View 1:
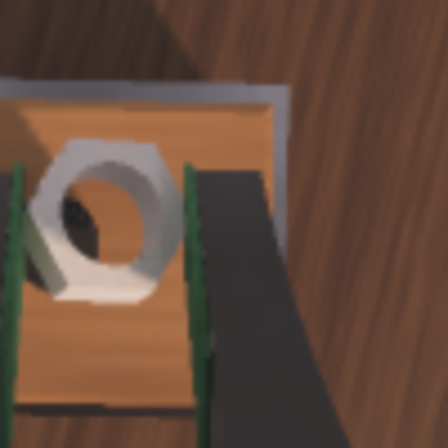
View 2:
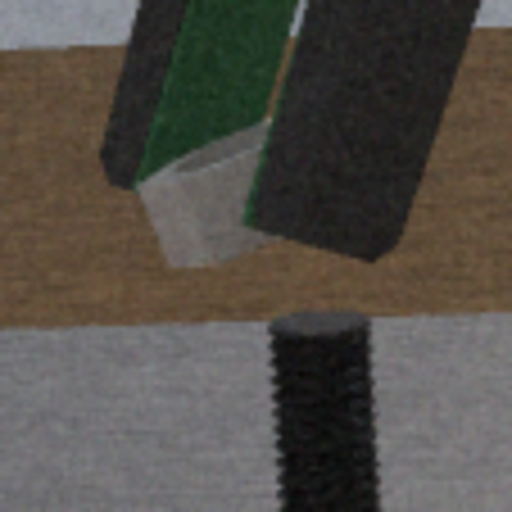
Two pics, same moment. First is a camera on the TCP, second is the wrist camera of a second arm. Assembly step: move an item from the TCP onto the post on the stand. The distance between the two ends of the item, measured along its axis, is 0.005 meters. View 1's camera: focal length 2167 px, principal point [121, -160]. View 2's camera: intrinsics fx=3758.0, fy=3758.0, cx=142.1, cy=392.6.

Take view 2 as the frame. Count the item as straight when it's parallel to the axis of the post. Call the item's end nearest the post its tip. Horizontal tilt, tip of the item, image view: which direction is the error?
Right
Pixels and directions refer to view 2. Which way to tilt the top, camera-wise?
Toward the camera.
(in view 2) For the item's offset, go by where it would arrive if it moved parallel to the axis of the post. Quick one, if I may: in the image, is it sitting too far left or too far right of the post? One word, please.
left
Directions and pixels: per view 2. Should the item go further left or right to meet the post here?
right
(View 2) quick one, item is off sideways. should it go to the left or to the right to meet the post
to the right
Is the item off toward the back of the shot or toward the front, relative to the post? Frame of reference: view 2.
Toward the back
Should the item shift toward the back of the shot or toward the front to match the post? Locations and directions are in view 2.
Toward the front
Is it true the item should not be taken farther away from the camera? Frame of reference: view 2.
Yes
